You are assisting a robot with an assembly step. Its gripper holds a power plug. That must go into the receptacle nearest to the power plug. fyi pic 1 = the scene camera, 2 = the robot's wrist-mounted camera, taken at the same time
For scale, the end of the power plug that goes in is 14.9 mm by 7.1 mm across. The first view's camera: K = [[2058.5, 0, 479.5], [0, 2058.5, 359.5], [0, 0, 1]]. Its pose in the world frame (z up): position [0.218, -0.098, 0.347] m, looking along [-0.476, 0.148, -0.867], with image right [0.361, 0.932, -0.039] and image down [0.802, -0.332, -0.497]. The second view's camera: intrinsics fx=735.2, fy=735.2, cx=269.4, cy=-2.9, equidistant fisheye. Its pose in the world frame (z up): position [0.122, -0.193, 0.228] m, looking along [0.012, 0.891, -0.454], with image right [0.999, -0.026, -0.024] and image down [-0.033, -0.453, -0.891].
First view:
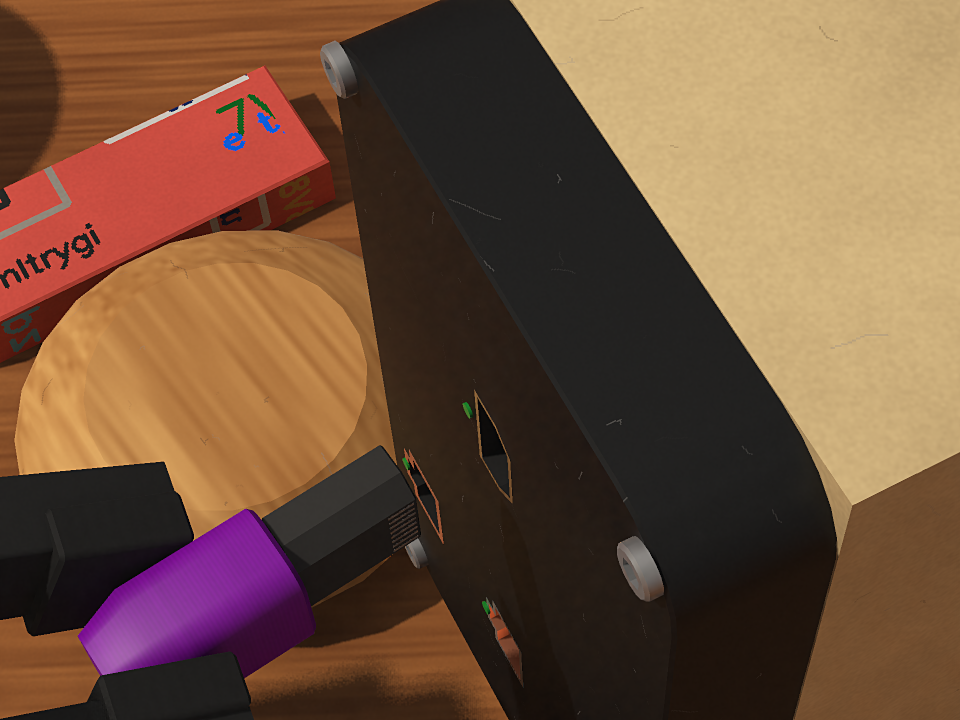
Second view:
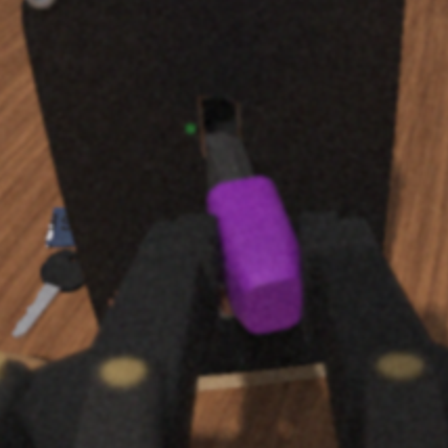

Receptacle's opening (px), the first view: [494, 452]
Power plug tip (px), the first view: [402, 494]
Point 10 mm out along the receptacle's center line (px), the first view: [418, 488]
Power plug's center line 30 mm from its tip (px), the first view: [181, 634]
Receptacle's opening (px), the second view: [220, 125]
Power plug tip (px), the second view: [223, 160]
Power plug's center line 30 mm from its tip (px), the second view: [259, 265]
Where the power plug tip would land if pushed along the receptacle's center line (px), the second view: [219, 125]
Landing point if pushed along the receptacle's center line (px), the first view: [493, 451]
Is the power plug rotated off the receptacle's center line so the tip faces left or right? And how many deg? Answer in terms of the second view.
Left, 7 degrees
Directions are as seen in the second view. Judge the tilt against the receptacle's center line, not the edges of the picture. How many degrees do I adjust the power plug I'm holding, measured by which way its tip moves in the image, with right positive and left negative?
7°
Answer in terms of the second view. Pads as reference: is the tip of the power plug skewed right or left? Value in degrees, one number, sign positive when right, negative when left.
-13
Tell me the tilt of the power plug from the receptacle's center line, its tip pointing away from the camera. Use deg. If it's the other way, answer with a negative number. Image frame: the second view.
-1
